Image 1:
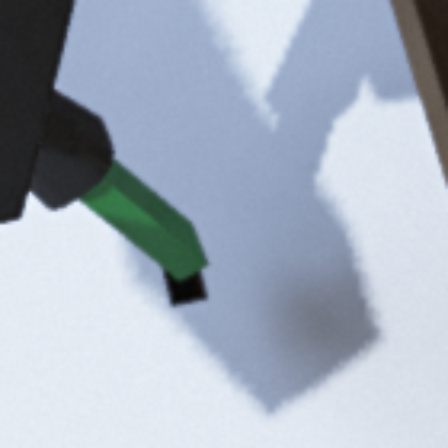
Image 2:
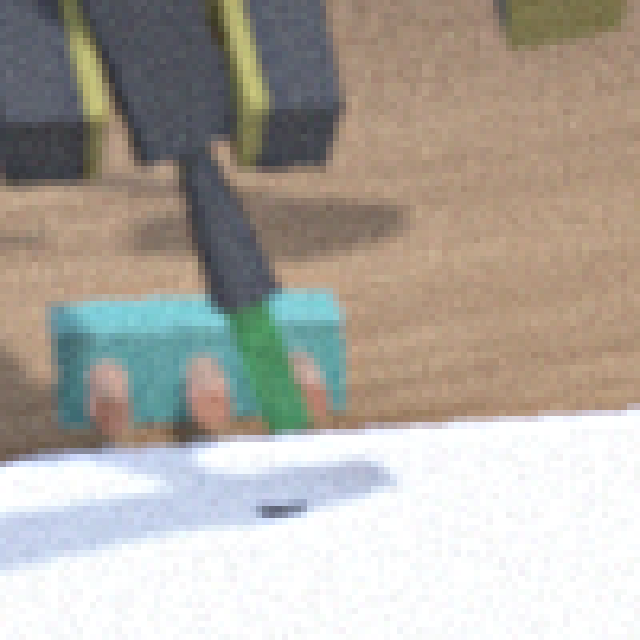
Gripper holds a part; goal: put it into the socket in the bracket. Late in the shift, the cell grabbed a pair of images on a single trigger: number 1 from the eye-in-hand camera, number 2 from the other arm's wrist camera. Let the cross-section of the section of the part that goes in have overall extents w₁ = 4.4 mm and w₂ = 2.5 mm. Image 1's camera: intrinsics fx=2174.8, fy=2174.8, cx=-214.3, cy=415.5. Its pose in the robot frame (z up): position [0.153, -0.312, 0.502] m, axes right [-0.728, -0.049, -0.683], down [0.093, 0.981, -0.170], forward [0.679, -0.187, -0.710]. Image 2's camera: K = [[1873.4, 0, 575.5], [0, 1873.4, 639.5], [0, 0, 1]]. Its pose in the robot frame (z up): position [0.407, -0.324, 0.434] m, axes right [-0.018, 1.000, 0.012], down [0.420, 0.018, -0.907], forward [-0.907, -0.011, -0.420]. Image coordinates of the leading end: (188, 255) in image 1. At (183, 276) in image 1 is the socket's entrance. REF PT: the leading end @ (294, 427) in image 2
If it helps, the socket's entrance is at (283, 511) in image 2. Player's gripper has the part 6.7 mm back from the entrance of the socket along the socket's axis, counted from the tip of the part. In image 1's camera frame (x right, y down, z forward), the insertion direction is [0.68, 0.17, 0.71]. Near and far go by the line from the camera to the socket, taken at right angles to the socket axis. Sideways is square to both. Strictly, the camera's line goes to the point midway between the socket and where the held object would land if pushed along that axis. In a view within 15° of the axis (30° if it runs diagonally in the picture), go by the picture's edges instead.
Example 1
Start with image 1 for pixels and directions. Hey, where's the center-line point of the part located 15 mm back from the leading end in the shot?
(57, 149)

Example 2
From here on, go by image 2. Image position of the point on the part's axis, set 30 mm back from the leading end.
(181, 123)

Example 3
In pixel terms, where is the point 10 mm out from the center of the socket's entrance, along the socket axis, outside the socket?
(277, 410)

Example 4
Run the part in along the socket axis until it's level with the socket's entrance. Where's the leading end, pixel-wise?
(297, 493)

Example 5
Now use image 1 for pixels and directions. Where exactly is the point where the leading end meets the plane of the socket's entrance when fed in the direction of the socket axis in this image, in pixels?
(239, 276)

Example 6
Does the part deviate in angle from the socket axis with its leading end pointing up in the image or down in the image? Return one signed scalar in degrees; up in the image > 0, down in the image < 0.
-13

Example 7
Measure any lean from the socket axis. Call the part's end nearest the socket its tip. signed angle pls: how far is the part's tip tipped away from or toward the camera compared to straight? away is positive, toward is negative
-10°

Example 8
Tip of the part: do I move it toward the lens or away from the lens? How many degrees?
Away from the lens, 10°

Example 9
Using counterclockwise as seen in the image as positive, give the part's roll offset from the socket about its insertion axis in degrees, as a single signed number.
14

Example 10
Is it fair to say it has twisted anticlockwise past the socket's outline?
Yes

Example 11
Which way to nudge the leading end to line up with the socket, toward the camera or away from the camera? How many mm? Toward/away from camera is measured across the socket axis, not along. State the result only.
Away, 4.6 mm

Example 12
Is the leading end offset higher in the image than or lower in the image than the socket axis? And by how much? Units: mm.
Higher, 1.5 mm

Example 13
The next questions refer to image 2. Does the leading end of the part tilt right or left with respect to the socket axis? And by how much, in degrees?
Right, 16°

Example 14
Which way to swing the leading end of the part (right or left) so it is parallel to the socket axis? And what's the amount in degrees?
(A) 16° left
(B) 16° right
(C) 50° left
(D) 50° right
A

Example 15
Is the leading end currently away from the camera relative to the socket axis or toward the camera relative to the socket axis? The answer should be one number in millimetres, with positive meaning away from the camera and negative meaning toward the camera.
4.6

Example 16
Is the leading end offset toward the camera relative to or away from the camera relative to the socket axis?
Away
